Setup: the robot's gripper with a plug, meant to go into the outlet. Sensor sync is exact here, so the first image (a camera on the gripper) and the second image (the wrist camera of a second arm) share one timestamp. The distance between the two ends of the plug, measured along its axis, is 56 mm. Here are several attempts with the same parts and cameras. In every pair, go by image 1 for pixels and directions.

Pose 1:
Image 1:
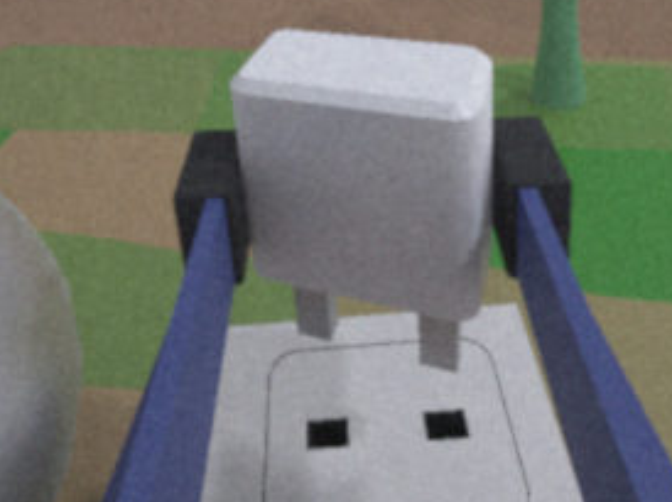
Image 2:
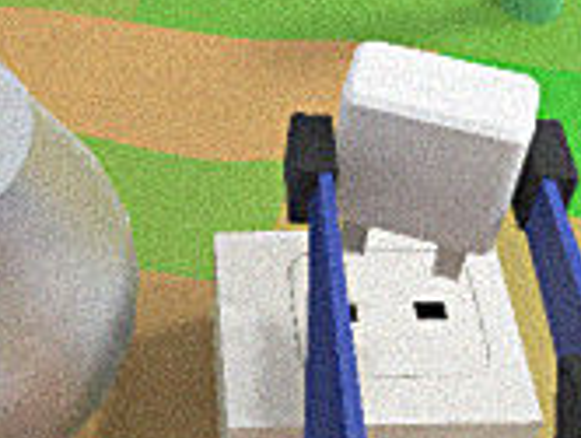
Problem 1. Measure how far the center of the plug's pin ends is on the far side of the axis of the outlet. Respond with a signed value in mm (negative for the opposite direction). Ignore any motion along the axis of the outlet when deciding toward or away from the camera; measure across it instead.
0
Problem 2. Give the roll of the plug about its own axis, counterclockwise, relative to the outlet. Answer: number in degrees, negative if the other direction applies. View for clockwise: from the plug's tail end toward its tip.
-20
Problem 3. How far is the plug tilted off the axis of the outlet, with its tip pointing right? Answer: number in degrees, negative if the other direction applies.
-2

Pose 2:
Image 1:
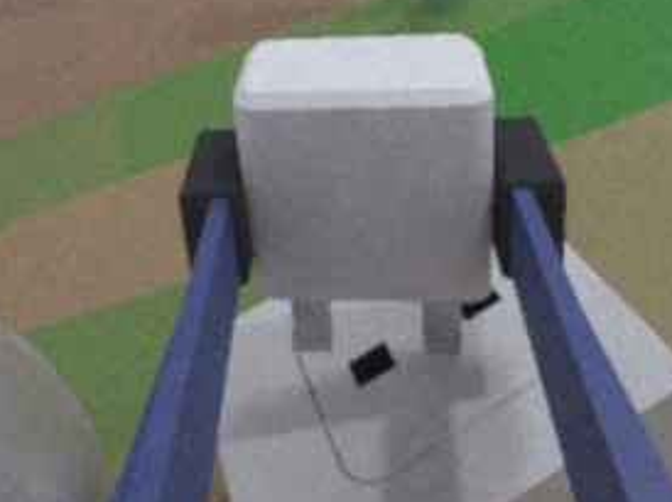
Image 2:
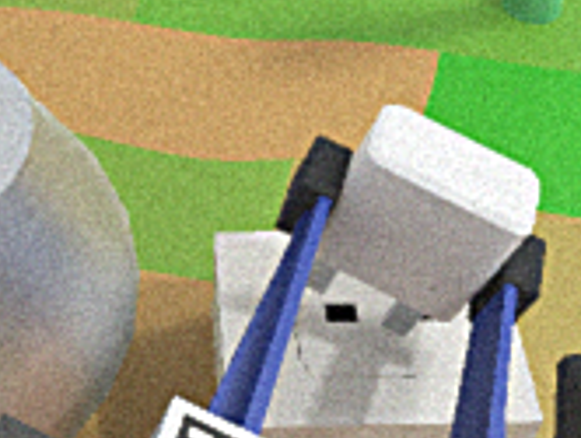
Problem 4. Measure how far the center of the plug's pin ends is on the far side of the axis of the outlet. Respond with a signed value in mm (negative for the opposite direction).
-1
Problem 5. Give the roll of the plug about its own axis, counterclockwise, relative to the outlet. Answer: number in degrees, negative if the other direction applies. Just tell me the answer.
-24
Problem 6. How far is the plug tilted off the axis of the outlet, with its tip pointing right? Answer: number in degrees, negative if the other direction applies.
-17

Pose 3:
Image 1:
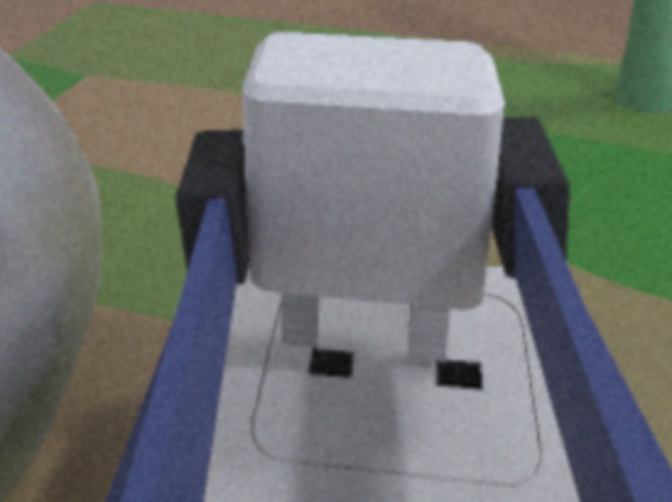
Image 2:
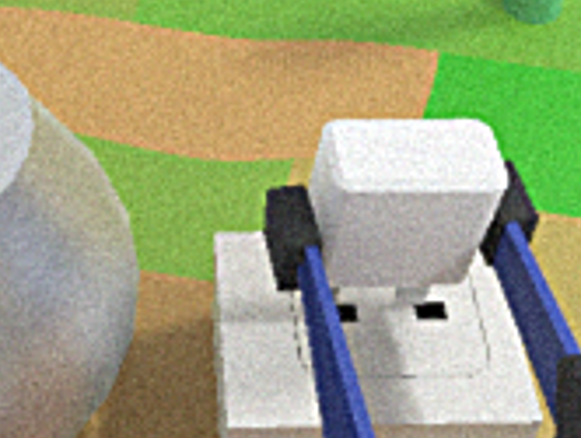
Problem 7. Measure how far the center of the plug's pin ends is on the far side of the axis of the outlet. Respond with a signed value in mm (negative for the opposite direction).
2
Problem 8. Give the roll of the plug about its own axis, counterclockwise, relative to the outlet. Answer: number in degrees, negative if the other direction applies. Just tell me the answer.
2
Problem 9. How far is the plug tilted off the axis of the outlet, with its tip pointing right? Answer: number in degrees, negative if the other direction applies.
-5
